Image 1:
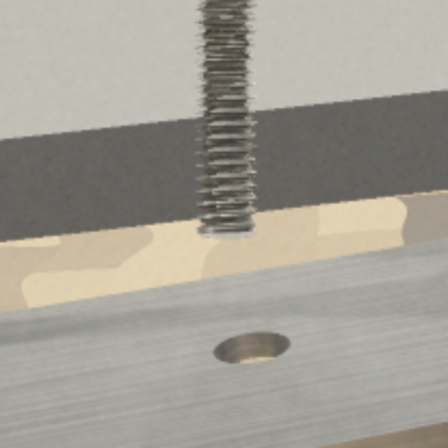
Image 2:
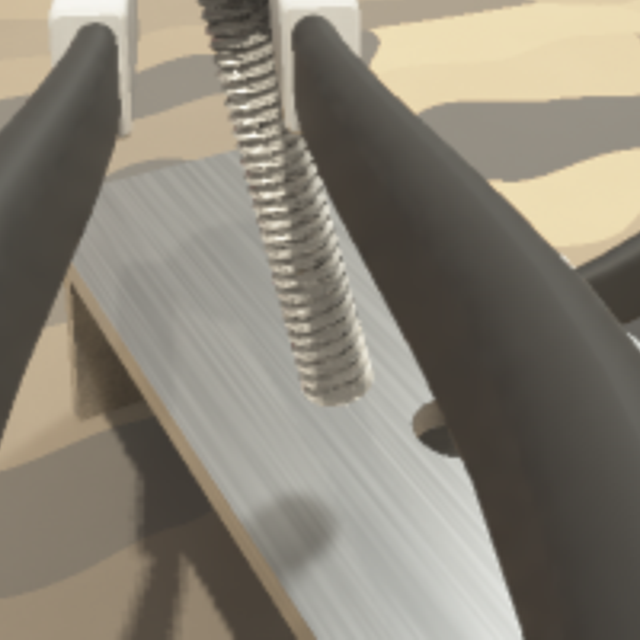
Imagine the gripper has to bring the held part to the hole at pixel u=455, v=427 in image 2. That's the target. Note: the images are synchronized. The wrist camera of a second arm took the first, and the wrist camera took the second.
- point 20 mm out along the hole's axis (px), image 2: (452, 263)
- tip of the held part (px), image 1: (226, 235)
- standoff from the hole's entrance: 10.0 mm

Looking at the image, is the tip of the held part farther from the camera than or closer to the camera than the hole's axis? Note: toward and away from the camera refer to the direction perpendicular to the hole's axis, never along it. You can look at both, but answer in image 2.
closer

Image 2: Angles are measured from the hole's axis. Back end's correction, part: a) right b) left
a

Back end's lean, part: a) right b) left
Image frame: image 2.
b
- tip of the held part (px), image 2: (338, 385)

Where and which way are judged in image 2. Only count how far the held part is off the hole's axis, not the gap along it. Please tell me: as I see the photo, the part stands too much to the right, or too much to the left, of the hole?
Too much to the left

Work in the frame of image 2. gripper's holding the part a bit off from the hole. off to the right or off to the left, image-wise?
to the left
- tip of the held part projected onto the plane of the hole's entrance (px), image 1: (236, 306)
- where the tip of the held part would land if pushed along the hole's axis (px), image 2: (341, 469)
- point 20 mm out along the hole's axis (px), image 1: (229, 190)

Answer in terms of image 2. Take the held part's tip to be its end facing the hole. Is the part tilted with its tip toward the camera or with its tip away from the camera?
It's tilted 2.3° with its tip toward the camera.

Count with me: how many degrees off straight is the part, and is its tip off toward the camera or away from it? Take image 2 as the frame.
2.3 degrees, toward the camera.
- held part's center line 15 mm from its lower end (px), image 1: (226, 119)
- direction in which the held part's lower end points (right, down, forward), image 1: [-0.02, 0.98, 0.18]
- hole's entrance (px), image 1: (252, 347)
